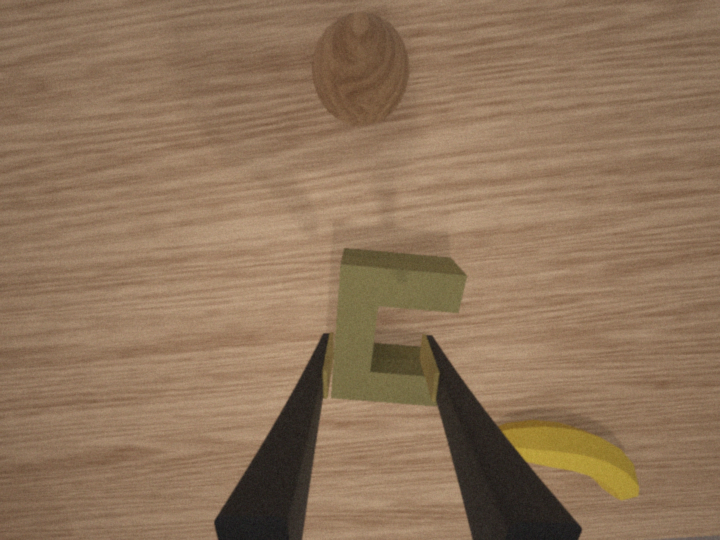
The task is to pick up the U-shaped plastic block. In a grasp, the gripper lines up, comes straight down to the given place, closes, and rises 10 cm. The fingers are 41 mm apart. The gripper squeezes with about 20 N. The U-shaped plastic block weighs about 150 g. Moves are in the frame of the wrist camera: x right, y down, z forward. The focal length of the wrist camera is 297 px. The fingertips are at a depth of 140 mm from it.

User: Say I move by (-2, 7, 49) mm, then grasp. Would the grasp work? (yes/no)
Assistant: no

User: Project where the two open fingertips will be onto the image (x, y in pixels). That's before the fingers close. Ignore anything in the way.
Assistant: (338, 335) and (402, 336)
